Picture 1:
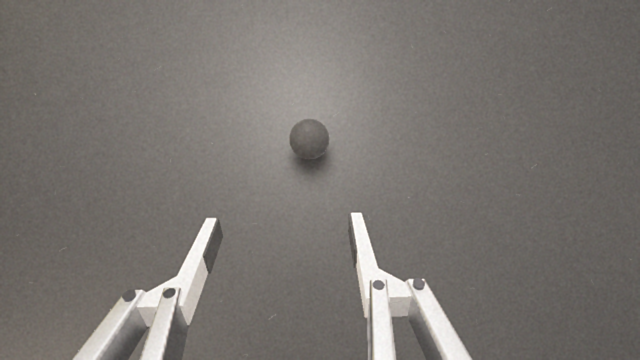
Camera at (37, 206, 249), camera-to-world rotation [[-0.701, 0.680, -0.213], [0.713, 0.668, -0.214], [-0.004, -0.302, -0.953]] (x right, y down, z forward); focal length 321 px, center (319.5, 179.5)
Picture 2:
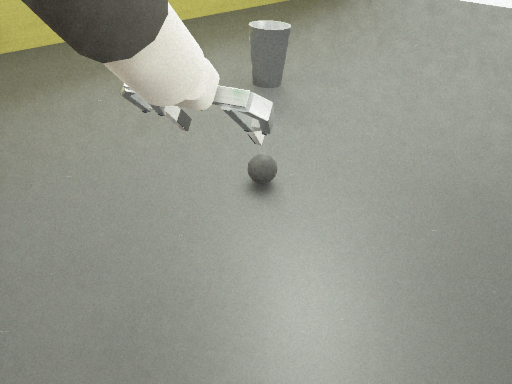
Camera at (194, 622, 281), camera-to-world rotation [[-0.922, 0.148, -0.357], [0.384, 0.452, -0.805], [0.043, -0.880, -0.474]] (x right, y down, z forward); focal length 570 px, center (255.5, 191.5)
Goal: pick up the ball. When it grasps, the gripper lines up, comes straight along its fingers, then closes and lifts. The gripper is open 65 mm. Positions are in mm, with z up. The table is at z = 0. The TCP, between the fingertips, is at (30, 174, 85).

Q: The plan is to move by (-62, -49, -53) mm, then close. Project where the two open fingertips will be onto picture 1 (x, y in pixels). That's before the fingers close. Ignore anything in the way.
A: (263, 132) and (351, 129)

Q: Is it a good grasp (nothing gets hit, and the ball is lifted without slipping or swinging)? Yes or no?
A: No
